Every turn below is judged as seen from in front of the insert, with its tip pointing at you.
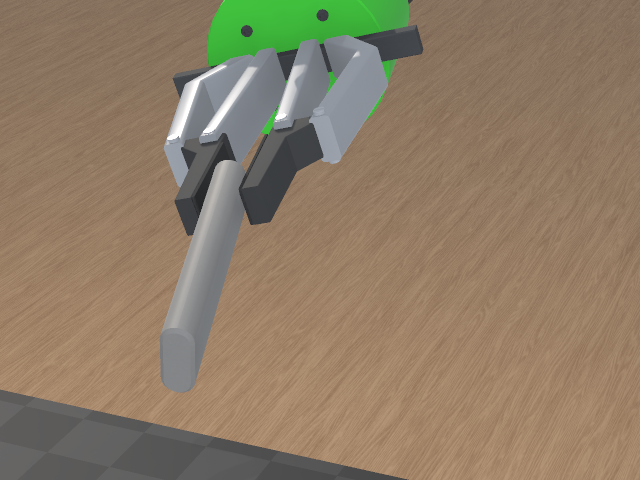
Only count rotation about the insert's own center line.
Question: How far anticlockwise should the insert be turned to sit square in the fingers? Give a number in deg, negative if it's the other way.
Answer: 21
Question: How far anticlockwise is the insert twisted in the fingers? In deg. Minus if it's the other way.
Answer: -21
